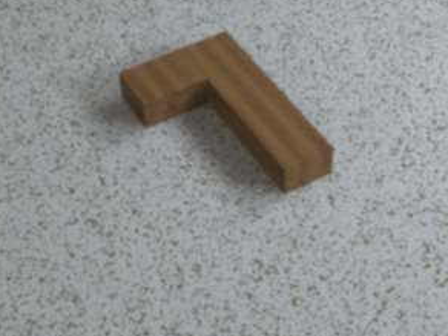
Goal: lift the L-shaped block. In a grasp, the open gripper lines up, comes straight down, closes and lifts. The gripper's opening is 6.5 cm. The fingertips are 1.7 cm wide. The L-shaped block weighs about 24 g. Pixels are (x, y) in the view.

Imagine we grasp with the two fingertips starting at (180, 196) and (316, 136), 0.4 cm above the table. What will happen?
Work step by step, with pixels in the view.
Way in: clear.
The fingers overlap it by 1.1 cm from their tips.
Width at the pads: 2.6 cm
Once gripped, the pads press on it head-on.
Weight: about 24 g
Center of mass: (229, 102), 3.4 cm horizontally from the middle of where it's gripped
The pads can hold that.
Answer: It's held firmly, and lifts cleanly.
